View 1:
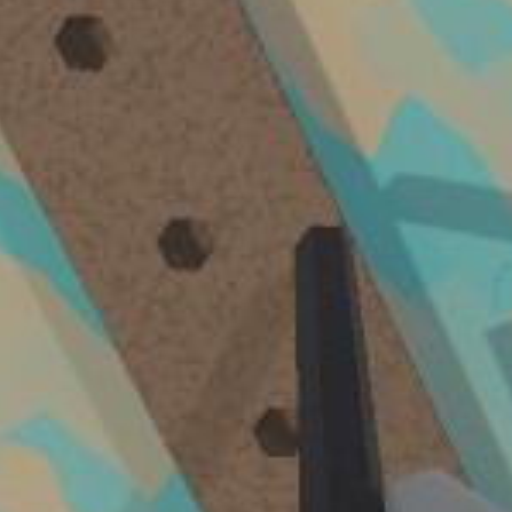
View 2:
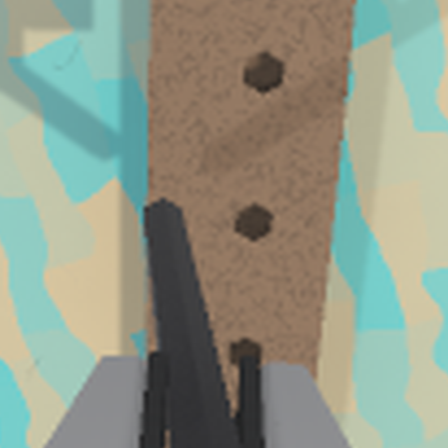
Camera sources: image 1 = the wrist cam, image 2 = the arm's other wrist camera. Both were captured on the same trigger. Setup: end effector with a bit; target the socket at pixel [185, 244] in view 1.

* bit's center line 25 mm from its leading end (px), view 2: (171, 269)
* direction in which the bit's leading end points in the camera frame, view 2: [-0.09, -0.40, 0.91]
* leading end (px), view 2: (162, 217)
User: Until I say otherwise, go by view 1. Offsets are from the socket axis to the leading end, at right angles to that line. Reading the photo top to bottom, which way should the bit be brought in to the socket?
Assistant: Toward the bottom
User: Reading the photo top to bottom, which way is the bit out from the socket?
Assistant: Toward the top
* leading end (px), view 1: (323, 249)
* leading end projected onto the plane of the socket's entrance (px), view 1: (319, 232)
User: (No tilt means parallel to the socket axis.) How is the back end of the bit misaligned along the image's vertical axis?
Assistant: Tilted down
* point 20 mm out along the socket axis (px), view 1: (174, 277)
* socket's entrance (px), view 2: (254, 222)
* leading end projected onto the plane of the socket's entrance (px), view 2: (165, 188)
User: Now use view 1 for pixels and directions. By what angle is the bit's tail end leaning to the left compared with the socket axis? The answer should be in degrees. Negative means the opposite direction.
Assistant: 1
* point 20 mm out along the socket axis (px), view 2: (258, 280)
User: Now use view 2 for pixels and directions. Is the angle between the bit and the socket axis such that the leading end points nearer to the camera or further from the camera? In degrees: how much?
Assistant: further, 9 deg
